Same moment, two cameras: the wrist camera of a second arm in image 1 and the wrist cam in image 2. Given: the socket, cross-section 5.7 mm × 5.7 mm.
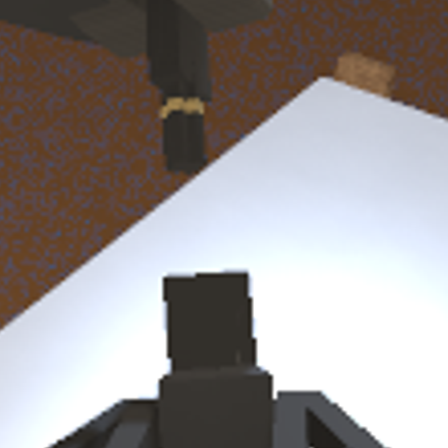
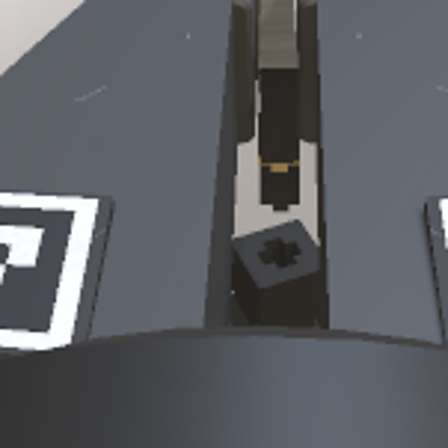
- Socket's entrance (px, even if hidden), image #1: (207, 285)
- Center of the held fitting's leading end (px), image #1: (185, 167)
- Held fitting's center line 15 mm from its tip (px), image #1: (179, 61)
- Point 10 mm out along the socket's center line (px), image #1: (201, 210)
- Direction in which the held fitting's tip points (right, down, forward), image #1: [0.12, 0.85, -0.52]
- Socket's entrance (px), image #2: (279, 252)
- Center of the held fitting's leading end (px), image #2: (280, 199)
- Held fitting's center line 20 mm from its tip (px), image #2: (277, 77)
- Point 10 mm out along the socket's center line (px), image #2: (278, 201)
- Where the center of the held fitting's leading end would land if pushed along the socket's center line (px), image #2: (281, 274)
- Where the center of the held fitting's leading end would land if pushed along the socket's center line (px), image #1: (193, 277)
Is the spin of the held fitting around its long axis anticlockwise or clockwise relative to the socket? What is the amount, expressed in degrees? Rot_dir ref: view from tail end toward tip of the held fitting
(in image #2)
Unclear from this view: somewhere between 46 deg clockwise and 18 deg clockwise. A closer look or another angle would help.
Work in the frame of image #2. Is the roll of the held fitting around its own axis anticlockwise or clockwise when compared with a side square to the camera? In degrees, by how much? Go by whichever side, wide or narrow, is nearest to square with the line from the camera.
Unclear from this view: somewhere between 3 deg clockwise and 25 deg anticlockwise. I'd look again from closer, or from another side.
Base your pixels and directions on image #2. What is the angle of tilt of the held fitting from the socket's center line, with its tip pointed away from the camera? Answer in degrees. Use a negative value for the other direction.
0
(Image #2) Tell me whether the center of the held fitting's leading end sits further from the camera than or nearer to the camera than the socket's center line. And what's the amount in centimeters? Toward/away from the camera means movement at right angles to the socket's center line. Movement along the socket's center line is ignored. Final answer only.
0.42 cm nearer
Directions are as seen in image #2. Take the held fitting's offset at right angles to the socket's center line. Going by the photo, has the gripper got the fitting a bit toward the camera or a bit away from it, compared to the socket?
A bit toward the camera, 4.2 mm.
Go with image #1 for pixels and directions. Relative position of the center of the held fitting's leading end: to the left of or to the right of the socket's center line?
Left
